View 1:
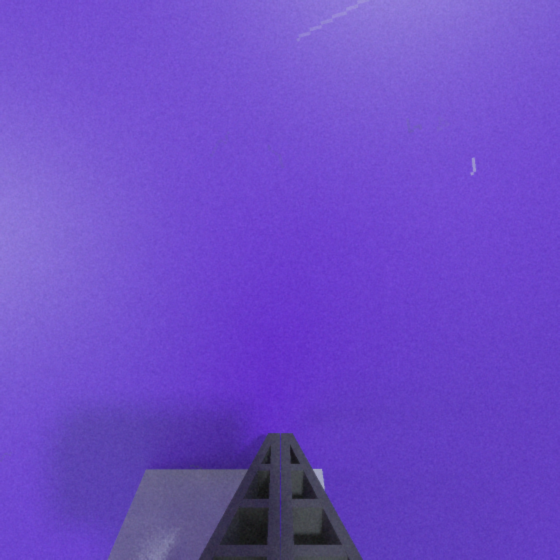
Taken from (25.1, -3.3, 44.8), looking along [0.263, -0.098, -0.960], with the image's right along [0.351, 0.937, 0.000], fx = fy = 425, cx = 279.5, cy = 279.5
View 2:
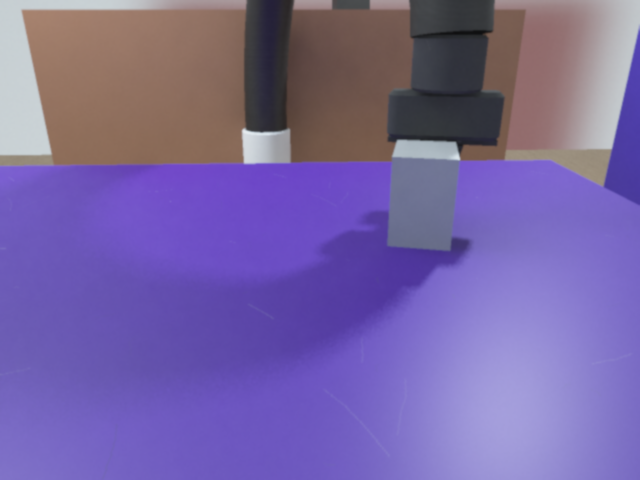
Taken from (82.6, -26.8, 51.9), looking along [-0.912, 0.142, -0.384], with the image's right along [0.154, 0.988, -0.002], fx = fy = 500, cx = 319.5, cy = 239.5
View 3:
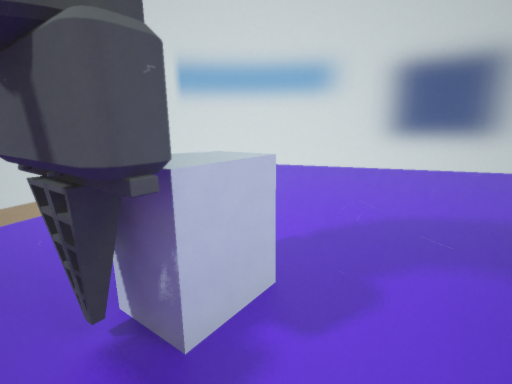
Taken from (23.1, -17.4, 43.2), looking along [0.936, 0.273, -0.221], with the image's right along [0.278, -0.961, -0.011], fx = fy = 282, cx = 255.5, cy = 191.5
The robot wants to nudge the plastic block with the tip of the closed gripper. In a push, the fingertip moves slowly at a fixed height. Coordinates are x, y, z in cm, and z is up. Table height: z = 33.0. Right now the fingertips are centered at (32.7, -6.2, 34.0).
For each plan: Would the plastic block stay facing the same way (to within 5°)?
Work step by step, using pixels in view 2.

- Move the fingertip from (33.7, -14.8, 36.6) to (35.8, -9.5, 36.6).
Center of mass: (422, 192)
Path: (361, 191) to (417, 194)
Looking along the push, its line passes 1.7 cm left of the center of mass.
Pushing on the left turns it clockwise.
Answer: No.
